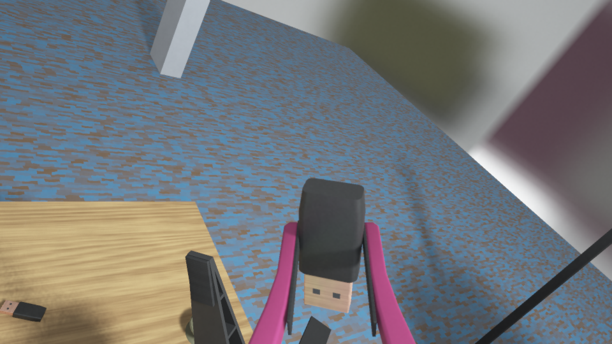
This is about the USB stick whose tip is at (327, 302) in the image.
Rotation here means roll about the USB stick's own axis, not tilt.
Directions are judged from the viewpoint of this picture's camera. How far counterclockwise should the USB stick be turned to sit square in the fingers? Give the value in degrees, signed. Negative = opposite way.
12
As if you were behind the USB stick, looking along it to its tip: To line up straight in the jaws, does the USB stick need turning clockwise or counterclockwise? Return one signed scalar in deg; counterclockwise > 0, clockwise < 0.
12
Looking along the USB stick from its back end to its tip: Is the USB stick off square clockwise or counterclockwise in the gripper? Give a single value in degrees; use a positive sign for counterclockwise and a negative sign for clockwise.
-12
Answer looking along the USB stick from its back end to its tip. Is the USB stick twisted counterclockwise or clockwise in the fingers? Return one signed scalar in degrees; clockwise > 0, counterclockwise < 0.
12
